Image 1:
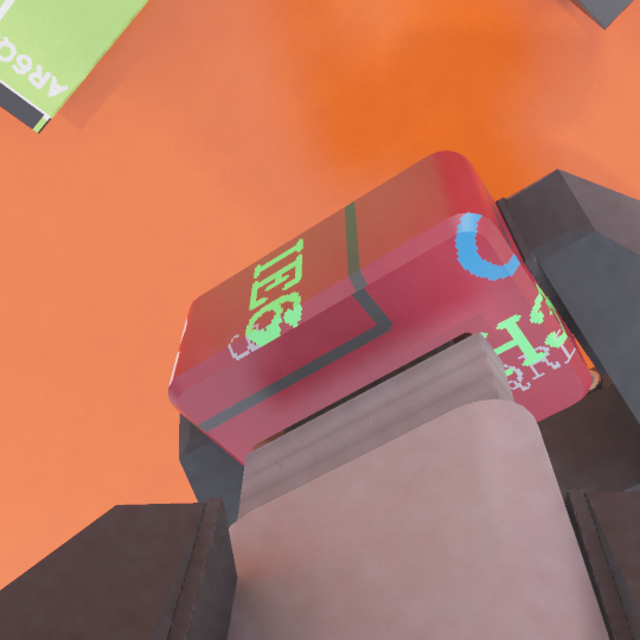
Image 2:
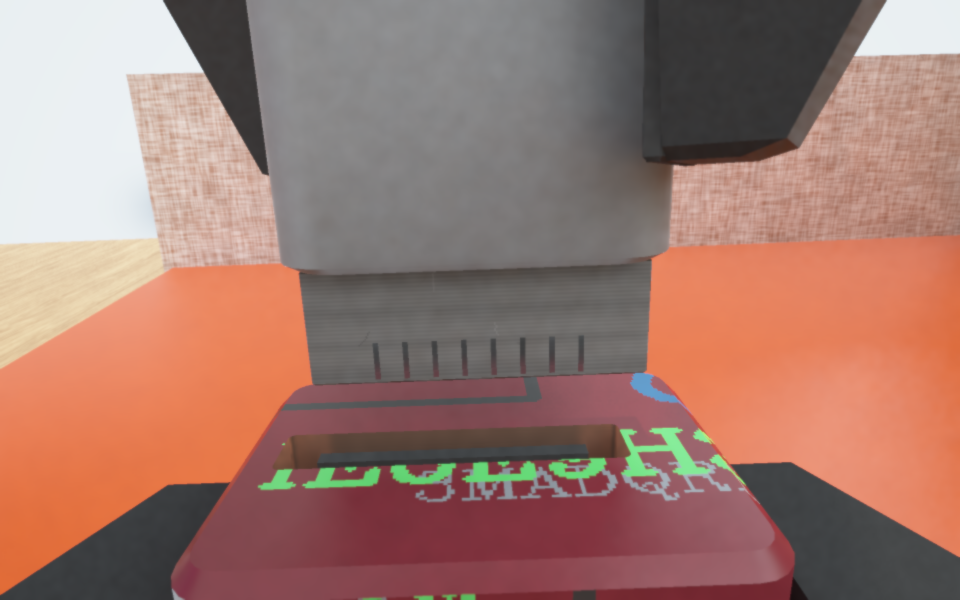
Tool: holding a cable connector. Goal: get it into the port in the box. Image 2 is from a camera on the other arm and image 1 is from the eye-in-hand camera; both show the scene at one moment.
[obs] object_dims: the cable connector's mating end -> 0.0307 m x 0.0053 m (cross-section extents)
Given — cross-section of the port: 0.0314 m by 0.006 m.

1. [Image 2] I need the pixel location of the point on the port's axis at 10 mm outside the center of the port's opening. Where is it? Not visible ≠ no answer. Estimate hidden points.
(447, 343)
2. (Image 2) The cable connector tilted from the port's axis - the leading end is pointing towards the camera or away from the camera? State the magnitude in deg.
0°
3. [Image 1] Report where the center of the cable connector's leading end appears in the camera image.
(369, 409)
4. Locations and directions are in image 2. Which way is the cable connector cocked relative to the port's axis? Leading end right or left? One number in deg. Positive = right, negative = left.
0
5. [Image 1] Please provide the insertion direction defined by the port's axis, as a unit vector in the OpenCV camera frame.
[-0.08, -0.56, 0.82]
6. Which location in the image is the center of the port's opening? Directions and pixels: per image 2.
(452, 445)
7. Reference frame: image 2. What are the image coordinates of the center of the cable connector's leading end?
(479, 368)
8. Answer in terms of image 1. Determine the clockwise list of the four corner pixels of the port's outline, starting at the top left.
(249, 447), (468, 330), (493, 362), (279, 473)
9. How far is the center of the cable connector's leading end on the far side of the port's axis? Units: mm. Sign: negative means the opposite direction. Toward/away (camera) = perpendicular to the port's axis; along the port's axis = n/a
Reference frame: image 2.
4
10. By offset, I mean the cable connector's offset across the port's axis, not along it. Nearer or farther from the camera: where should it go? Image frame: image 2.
nearer
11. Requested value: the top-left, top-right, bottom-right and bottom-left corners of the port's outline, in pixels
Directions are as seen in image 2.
(290, 435), (616, 423), (633, 457), (270, 470)
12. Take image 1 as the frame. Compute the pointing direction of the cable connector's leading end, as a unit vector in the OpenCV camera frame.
[-0.07, -0.56, 0.82]
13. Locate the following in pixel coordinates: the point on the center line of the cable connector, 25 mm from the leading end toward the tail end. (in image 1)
(384, 625)
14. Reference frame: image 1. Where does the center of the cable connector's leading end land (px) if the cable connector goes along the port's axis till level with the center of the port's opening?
(367, 375)
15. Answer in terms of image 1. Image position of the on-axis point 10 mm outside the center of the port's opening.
(372, 470)
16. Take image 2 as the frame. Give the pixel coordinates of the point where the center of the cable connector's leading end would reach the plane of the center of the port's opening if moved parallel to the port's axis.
(481, 422)
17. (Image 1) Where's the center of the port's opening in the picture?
(368, 406)
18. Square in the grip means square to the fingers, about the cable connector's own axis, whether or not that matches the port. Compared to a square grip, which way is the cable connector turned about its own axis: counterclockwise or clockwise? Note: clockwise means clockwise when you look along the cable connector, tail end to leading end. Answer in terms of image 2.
counterclockwise
